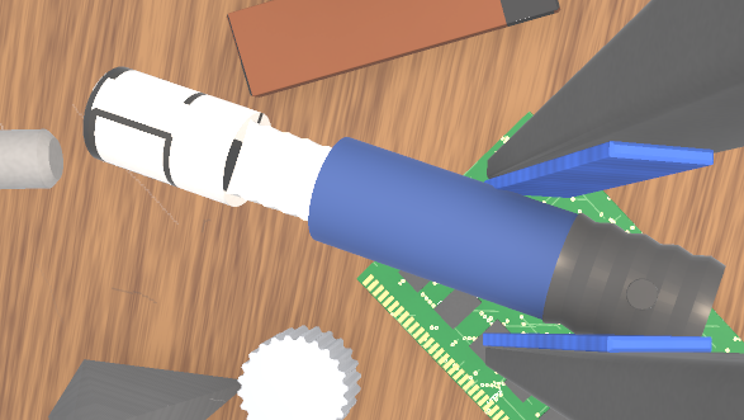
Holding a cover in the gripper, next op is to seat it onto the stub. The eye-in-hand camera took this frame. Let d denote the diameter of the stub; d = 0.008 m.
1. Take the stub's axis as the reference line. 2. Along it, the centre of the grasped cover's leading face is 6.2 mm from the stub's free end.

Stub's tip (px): [56, 158]
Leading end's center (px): [111, 113]
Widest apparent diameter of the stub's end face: 42 px
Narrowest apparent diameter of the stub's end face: 14 px
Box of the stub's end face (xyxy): [48, 137, 63, 179]
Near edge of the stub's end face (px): [48, 159]
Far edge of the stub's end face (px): [63, 157]
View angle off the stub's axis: 72 degrees
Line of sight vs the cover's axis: 60 degrees
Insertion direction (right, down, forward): [-1.00, 0.04, -0.08]
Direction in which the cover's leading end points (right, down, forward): [-0.94, -0.33, 0.12]
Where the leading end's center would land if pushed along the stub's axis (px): [66, 114]
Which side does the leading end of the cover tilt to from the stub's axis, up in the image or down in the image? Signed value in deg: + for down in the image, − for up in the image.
-19
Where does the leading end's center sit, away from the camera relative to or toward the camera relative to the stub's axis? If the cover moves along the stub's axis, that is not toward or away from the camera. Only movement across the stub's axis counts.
Away
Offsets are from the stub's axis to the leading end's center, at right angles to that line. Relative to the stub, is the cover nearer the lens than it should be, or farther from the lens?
Farther
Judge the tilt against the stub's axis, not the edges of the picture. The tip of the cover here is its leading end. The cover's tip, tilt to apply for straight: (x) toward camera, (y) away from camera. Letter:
x
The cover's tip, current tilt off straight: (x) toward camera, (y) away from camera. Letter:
y
